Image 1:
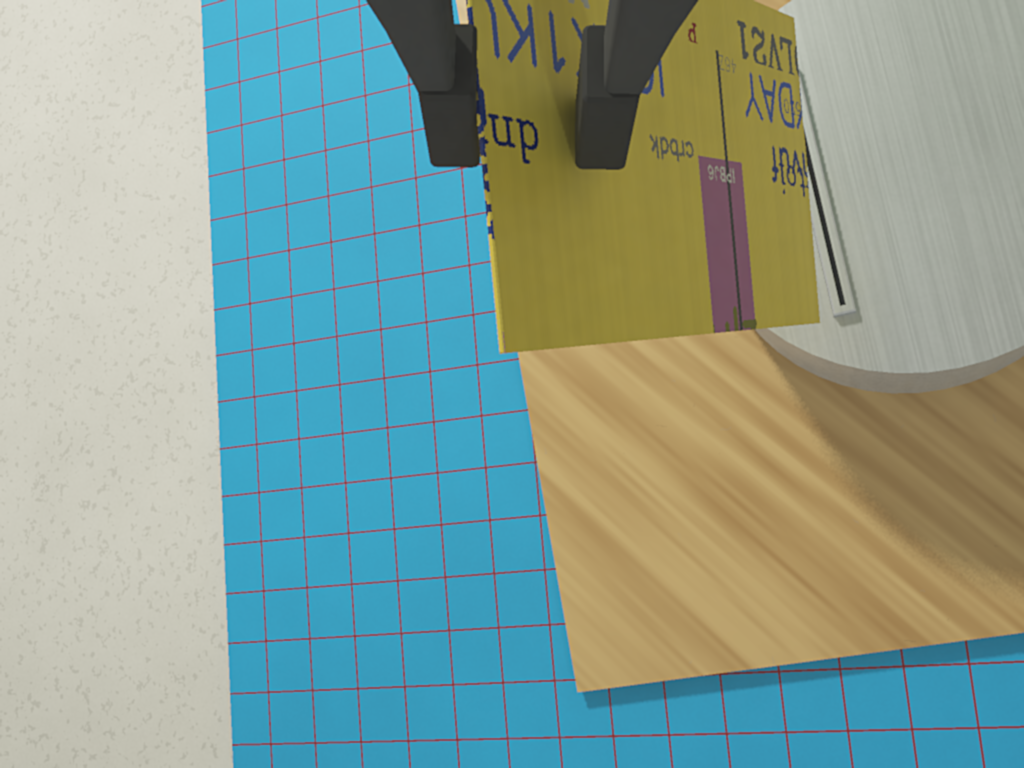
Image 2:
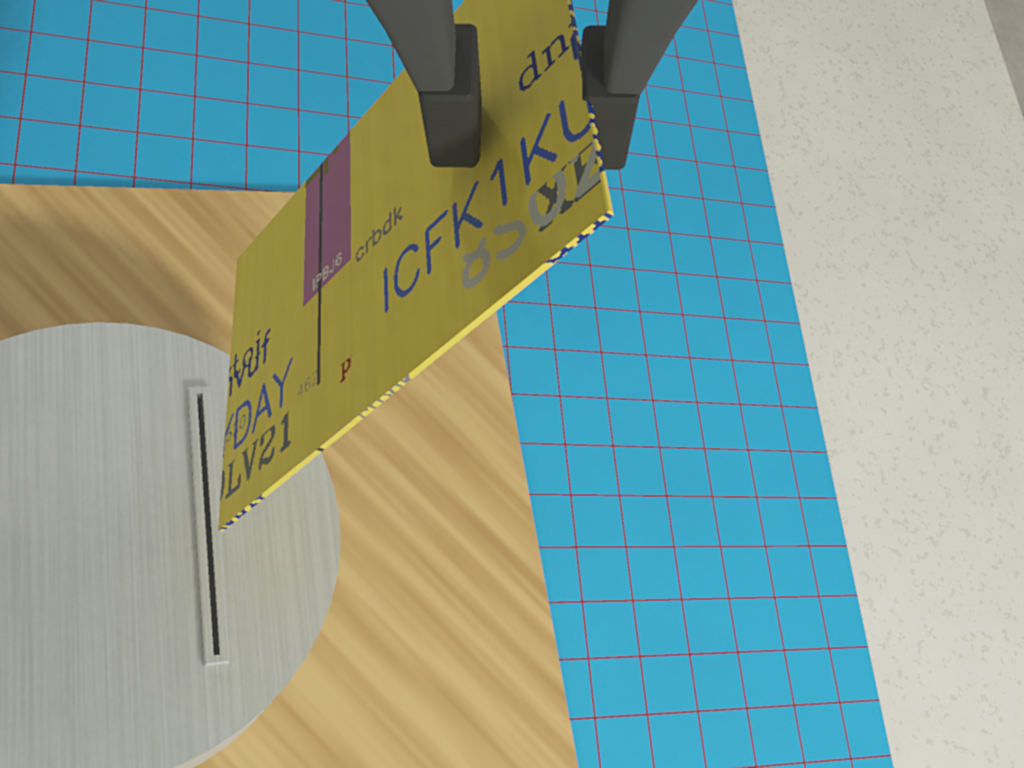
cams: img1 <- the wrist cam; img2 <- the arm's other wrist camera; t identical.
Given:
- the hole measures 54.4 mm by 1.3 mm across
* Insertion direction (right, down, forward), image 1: [0.32, 0.11, 0.94]
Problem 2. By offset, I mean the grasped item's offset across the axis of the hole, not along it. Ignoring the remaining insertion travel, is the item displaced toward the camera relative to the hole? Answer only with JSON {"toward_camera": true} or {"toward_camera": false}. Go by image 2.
{"toward_camera": false}
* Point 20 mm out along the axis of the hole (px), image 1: [810, 157]
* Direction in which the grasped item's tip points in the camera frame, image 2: [-0.64, 0.46, 0.61]
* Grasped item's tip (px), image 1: [805, 171]
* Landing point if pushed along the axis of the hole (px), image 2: [215, 467]
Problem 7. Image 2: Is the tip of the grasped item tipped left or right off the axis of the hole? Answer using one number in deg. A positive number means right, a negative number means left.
-21.5
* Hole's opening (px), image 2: [207, 518]
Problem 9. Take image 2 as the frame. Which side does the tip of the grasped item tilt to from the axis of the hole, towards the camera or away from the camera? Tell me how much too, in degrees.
12.2° towards
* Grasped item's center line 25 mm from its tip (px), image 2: [307, 308]
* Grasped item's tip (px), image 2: [230, 384]
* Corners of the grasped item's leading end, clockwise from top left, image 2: [236, 265], [240, 267], [223, 523], [217, 522]
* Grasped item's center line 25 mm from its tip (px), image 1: [737, 160]
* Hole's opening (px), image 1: [815, 186]
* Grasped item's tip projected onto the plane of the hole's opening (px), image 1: [816, 234]
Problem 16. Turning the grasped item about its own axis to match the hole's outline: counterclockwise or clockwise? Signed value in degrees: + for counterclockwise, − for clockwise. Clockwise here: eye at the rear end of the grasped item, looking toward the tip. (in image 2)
9.9
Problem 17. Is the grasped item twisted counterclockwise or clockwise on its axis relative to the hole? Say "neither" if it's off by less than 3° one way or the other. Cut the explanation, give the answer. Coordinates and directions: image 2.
Clockwise
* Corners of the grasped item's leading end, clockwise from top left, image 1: [790, 27], [795, 25], [820, 315], [815, 315]
